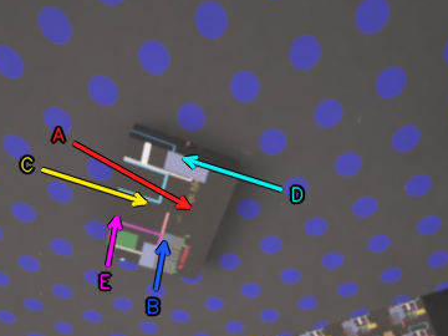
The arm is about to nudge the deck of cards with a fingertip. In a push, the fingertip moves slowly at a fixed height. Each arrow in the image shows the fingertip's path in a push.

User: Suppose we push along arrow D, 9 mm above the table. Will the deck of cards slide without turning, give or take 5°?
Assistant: No.
